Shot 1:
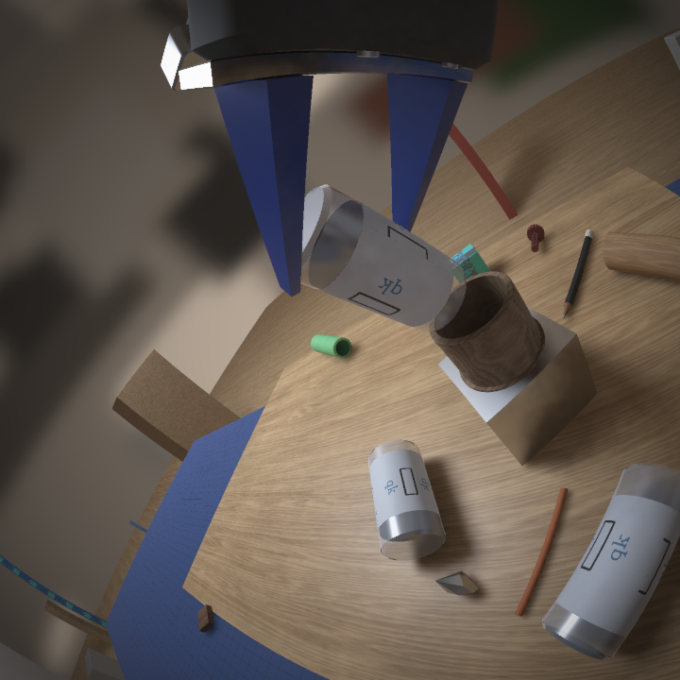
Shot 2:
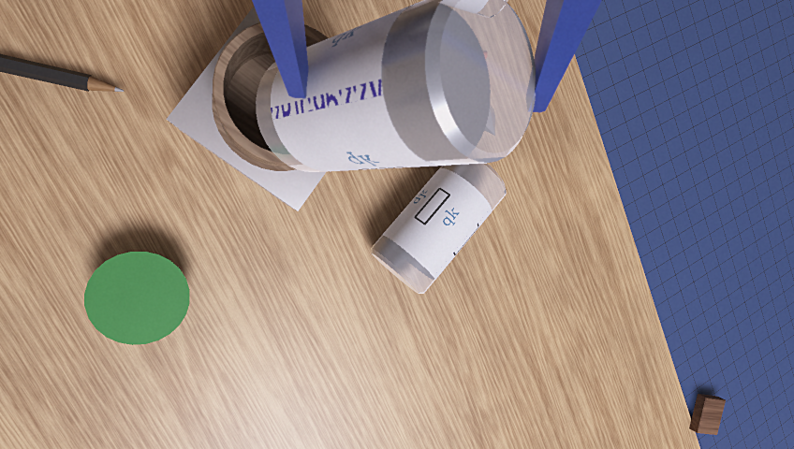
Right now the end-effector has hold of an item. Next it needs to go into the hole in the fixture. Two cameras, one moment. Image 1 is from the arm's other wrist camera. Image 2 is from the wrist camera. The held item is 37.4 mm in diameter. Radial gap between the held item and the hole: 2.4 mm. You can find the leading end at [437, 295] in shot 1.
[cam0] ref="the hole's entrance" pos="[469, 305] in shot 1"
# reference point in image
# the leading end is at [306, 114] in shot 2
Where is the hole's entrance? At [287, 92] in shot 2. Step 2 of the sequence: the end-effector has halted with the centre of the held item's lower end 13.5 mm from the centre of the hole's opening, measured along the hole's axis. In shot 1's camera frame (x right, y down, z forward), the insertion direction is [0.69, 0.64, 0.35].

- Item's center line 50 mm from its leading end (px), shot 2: [414, 91]
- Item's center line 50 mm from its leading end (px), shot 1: [352, 252]
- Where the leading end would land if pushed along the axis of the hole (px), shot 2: [301, 119]
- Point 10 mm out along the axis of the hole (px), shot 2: [290, 87]

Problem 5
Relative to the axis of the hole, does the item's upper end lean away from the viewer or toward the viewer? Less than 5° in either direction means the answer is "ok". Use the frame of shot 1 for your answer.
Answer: Toward

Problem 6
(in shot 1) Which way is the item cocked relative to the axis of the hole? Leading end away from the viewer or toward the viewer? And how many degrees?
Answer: Away, 19.3°

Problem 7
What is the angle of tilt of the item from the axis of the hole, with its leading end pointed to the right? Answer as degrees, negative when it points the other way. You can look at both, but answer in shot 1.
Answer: 15.8

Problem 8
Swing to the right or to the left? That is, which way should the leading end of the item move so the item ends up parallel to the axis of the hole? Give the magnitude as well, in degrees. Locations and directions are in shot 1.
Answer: Left, 15.8°

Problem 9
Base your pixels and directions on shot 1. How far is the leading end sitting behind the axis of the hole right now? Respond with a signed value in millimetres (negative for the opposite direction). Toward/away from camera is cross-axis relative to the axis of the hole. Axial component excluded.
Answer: 2.7

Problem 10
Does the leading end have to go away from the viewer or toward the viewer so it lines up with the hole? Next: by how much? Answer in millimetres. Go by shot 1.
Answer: Toward, 2.7 mm
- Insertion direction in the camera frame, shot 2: [-0.30, -0.09, 0.95]
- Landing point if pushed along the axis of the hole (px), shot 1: [452, 314]
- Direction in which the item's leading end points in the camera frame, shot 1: [0.82, 0.26, 0.50]

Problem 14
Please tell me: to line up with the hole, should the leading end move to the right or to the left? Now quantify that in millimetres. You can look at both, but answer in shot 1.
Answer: Right, 9.5 mm
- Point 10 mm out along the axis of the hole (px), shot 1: [458, 290]

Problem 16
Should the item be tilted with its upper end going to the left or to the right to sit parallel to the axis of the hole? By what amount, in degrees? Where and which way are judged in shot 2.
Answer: Left, 24.8°

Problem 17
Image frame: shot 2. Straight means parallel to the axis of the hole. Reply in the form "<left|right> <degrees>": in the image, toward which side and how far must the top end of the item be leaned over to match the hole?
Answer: left 24.8
